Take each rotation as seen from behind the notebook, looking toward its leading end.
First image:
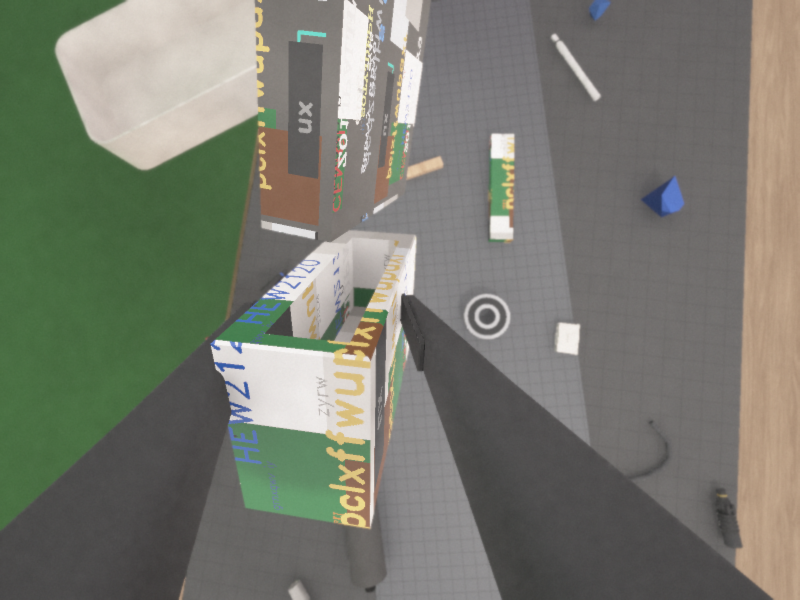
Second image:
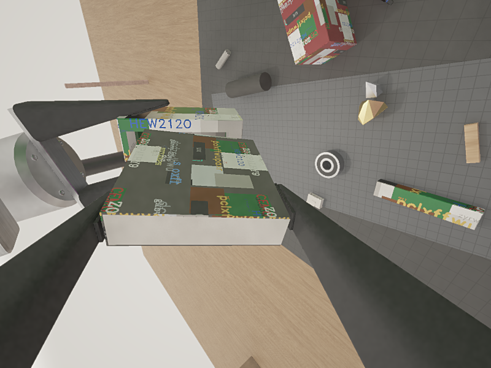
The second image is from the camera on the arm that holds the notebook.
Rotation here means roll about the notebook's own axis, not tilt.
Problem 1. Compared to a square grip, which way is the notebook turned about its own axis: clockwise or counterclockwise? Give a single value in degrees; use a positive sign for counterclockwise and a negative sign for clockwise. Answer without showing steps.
-6.0
